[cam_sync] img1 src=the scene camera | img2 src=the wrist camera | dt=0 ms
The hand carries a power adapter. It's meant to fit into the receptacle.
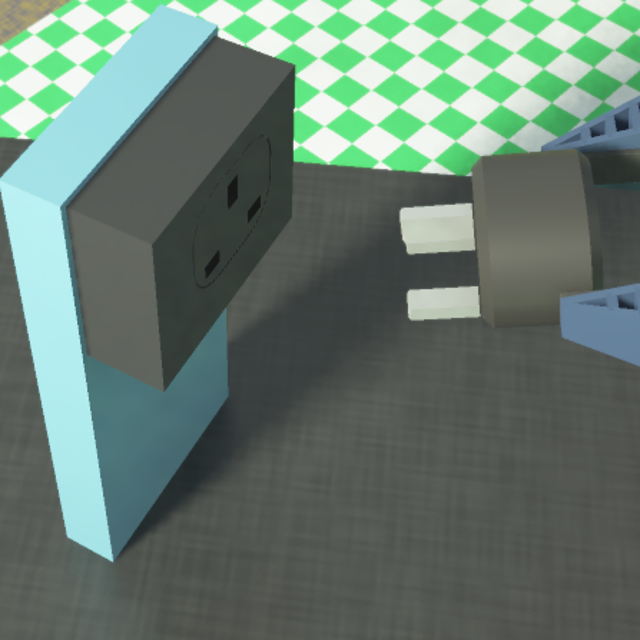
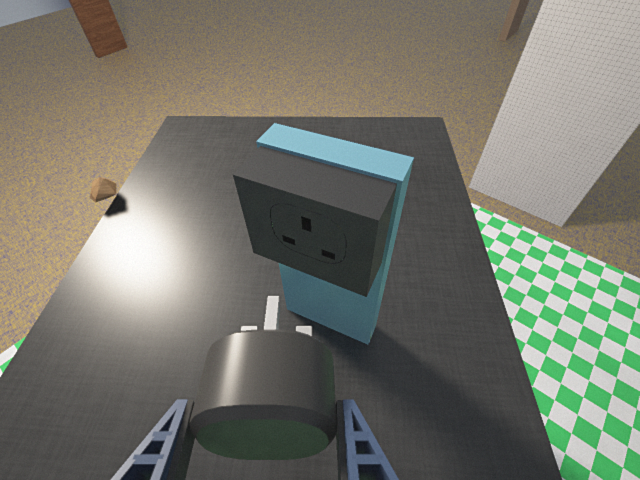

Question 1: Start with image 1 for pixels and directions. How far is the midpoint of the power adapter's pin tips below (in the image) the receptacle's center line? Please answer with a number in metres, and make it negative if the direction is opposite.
-0.0084

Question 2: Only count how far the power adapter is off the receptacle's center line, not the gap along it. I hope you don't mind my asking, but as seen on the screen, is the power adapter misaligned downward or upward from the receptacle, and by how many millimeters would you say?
Upward, 8.4 mm

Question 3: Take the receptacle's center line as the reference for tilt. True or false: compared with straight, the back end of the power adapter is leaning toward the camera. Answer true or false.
false

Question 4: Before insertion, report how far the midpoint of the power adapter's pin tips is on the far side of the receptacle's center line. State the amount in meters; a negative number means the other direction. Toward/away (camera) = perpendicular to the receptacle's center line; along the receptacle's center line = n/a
0.0028

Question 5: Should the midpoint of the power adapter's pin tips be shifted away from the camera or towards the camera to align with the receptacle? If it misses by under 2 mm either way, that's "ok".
towards

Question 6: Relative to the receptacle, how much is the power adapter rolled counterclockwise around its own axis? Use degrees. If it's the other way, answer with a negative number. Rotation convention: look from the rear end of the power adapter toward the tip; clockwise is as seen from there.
0.0

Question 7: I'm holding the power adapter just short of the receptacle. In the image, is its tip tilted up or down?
Down

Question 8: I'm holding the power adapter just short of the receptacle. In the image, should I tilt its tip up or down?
Up

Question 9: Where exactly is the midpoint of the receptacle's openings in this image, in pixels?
(233, 212)

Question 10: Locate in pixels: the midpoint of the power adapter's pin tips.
(403, 246)

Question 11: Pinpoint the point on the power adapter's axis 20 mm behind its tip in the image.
(487, 241)

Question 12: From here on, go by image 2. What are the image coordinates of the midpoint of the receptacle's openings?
(307, 234)

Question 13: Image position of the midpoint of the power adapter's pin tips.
(275, 314)

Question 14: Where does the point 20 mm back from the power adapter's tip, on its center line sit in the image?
(270, 361)

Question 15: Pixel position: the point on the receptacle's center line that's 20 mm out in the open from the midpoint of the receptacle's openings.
(286, 266)

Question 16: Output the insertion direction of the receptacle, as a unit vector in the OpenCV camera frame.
[0.44, -0.68, 0.58]

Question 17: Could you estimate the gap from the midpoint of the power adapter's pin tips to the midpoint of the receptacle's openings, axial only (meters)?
0.0438

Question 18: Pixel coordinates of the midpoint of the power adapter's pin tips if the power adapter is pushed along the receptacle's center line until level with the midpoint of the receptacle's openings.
(322, 236)

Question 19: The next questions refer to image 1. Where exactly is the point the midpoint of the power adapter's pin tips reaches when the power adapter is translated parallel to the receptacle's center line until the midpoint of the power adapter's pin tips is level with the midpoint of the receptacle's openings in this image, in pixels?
(248, 183)
